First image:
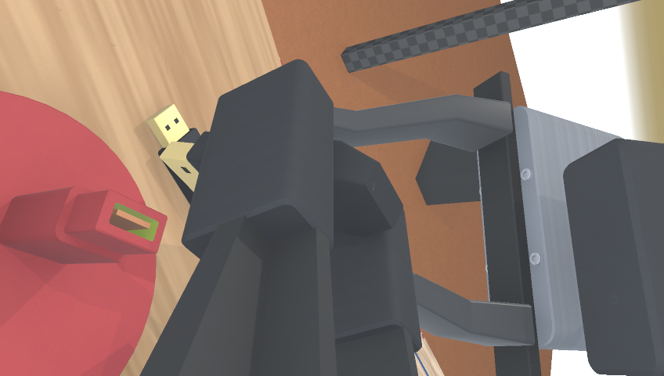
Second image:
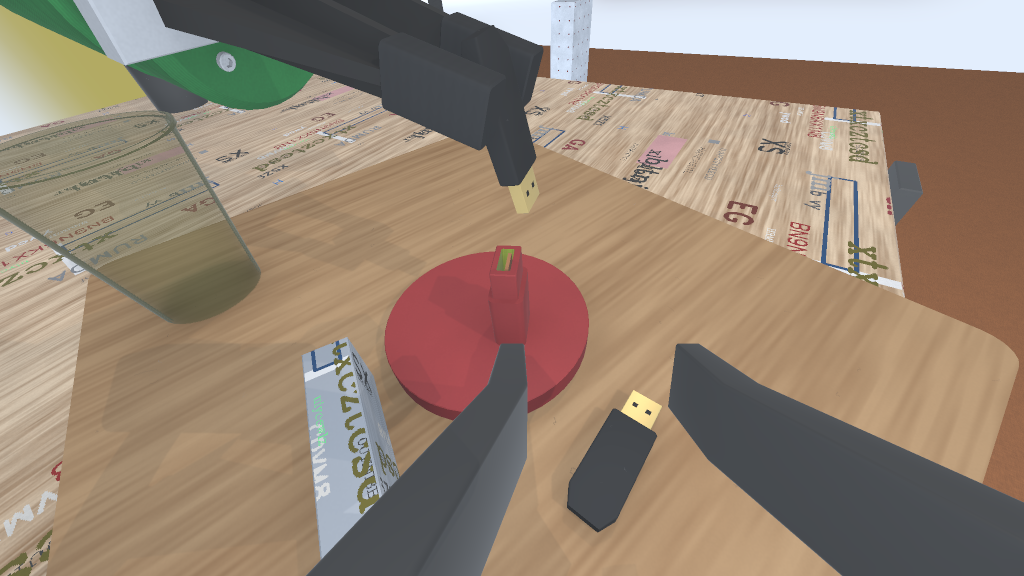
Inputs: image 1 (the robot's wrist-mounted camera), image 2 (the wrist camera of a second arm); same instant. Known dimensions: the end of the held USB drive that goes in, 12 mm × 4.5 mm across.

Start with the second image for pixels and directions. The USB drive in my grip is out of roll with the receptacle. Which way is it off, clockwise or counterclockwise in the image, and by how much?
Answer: Clockwise, by 14°.
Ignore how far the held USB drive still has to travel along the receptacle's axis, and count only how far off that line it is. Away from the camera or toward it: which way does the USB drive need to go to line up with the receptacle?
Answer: toward
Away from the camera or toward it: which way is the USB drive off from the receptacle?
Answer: away
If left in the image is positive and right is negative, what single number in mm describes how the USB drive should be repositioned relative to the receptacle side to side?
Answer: +9.8 mm
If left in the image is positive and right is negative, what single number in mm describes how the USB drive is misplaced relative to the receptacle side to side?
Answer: -9.8 mm
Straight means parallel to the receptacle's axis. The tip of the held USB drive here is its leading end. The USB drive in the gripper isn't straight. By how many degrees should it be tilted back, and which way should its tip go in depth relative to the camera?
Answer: 2°, tip away from the camera
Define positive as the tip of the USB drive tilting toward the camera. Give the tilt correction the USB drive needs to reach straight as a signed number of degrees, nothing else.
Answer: -2
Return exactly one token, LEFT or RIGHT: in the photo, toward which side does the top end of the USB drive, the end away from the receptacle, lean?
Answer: LEFT
